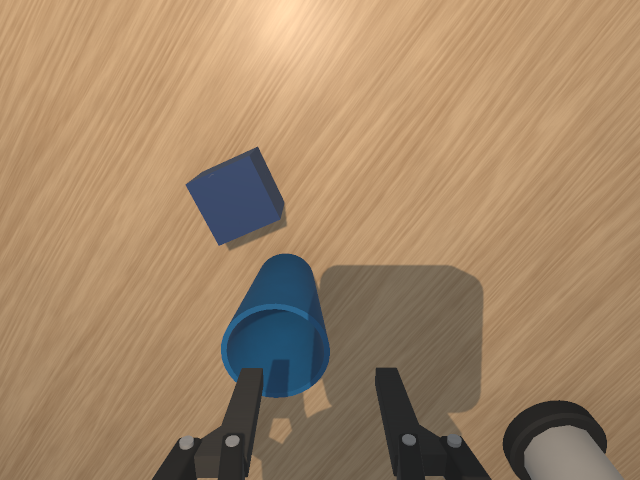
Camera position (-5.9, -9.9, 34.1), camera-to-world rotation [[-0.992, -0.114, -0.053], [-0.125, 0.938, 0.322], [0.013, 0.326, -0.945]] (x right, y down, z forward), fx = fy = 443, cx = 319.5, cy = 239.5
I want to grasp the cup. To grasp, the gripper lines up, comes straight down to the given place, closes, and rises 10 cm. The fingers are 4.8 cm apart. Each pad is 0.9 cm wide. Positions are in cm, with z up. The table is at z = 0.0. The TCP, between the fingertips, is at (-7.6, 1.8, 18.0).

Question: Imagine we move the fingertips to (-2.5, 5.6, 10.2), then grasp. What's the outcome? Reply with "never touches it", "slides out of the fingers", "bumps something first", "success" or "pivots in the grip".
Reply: success

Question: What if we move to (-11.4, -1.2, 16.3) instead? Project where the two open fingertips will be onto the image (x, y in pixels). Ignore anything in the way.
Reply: (358, 306) and (464, 306)

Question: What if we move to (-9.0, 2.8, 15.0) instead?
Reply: (295, 360) and (391, 360)

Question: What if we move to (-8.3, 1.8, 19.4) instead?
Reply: (277, 400) and (397, 399)

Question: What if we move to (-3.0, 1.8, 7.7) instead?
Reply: (210, 270) and (284, 270)

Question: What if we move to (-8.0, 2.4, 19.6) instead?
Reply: (268, 416) and (388, 416)

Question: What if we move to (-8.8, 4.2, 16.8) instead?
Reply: (287, 408) and (389, 407)

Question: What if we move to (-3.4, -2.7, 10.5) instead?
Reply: (208, 217) and (296, 216)

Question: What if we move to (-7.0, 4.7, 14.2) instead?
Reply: (256, 378) and (346, 377)
